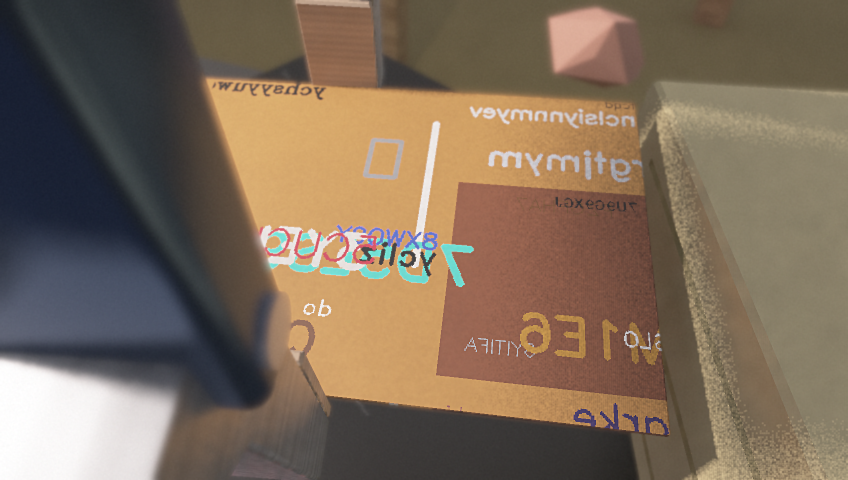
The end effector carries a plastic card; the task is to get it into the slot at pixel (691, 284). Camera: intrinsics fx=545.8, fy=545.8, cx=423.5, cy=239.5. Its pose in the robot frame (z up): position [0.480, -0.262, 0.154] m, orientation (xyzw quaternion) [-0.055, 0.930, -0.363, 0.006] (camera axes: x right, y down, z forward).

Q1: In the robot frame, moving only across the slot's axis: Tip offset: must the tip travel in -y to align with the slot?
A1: no

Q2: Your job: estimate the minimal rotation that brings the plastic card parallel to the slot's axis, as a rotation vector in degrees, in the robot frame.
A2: [0, -3, 4]

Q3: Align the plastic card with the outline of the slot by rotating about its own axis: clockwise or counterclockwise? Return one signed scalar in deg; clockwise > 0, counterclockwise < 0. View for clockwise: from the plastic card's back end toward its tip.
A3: -11.0

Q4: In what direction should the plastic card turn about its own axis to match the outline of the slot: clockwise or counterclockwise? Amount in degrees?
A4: 11.0° counterclockwise

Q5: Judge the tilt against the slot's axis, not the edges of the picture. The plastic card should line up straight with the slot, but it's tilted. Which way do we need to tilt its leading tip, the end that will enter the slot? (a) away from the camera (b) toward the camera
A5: a

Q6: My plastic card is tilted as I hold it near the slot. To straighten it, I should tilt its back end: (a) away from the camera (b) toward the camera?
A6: b

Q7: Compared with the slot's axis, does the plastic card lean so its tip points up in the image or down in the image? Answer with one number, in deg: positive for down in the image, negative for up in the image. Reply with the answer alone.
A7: +1.0

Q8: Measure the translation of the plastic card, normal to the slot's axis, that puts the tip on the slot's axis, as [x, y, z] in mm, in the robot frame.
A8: [-0.2, 5.0, -3.2]

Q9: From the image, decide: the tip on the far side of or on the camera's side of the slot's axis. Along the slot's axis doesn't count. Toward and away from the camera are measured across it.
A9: far side

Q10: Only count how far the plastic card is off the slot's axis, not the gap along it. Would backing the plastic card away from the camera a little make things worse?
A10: Yes

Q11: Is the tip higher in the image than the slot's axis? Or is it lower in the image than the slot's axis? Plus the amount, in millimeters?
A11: 6 mm higher
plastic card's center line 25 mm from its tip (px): (473, 226)
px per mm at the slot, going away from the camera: 3.4
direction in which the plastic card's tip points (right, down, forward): [0.99, 0.08, -0.10]
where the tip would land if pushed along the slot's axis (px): (691, 243)
